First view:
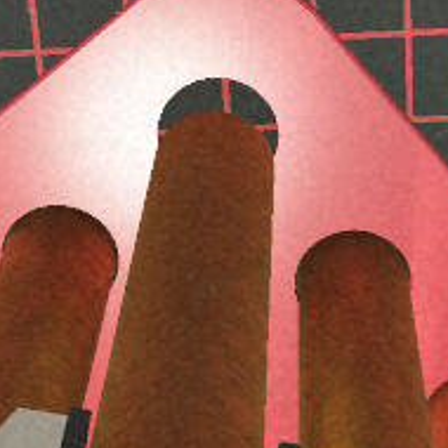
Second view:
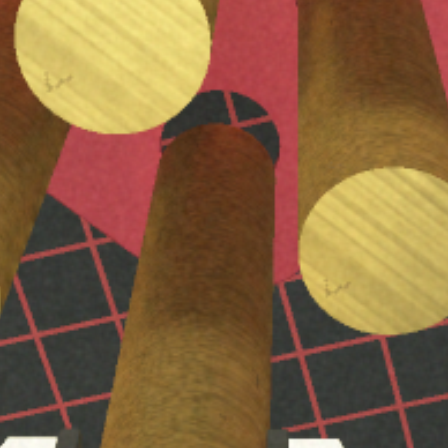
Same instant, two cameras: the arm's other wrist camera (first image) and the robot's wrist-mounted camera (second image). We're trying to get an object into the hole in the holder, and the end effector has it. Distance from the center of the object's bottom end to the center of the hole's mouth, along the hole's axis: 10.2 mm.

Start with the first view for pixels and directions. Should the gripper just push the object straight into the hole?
Yes. It's lined up and straight, so guide it straight in.

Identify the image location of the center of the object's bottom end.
[214, 167]

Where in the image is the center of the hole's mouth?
[217, 135]

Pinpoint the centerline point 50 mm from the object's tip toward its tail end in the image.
[184, 393]

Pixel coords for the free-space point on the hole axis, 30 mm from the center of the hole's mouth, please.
[205, 242]

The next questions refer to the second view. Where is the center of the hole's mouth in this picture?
[220, 146]

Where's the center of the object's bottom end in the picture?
[216, 179]

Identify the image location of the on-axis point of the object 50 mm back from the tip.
[191, 401]

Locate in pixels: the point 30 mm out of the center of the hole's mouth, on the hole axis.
[207, 251]

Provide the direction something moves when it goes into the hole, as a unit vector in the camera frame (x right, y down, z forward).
[0.01, -0.40, 0.92]

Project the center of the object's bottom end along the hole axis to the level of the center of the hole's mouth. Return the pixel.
[220, 146]

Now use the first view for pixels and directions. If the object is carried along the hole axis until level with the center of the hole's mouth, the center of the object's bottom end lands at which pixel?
[217, 134]
